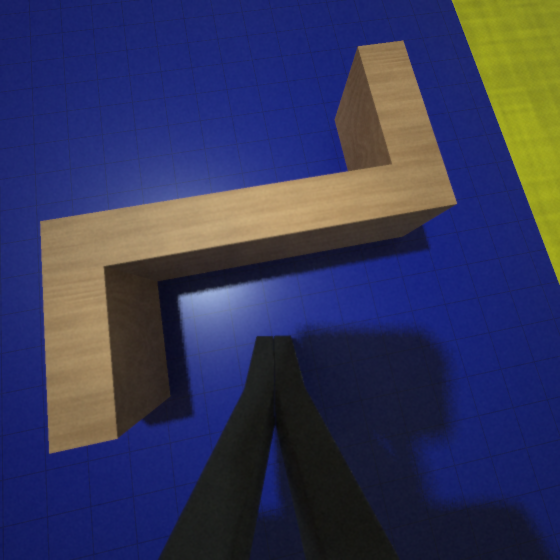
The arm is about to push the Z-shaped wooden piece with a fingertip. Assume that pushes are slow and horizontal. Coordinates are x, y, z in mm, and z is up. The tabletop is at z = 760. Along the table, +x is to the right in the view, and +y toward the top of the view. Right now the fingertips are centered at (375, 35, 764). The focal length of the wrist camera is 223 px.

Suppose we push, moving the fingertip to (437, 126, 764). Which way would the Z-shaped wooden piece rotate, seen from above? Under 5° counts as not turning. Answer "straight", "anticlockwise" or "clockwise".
anticlockwise

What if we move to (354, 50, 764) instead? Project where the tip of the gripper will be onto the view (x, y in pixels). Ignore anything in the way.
(228, 318)

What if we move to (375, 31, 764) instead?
(273, 362)
